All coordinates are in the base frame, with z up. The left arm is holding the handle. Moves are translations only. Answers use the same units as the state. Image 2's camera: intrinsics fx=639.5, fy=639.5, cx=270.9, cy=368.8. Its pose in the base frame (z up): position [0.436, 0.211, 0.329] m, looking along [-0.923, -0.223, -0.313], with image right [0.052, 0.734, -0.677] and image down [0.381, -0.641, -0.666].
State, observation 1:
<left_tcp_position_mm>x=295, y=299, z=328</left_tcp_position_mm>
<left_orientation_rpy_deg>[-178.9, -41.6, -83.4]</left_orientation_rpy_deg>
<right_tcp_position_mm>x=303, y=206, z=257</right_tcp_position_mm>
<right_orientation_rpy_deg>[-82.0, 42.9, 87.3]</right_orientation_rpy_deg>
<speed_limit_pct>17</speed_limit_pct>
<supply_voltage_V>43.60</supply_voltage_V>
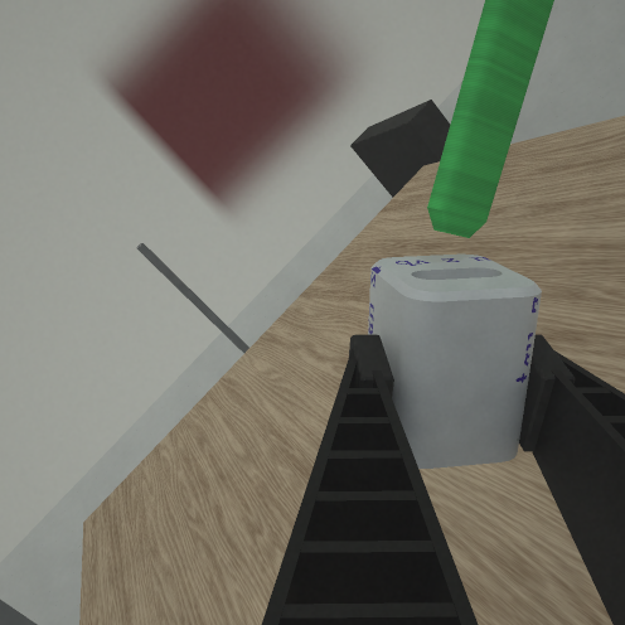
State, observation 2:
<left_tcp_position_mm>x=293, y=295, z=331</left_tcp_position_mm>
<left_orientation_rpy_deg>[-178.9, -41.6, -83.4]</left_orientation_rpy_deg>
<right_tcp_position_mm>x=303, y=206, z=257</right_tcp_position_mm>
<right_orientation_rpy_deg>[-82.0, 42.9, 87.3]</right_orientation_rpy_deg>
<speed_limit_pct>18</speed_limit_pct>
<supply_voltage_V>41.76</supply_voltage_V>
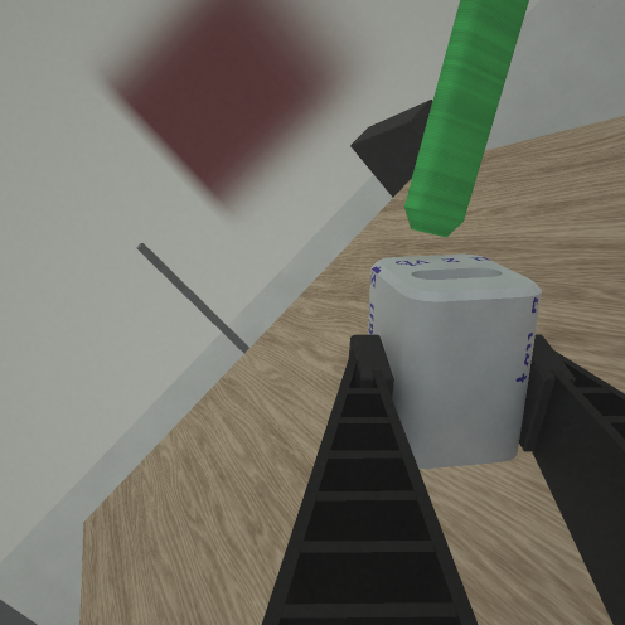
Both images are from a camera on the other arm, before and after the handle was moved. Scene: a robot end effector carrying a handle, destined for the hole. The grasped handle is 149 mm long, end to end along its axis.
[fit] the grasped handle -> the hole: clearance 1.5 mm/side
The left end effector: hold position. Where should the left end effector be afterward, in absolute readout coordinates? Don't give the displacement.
x=293, y=295, z=331
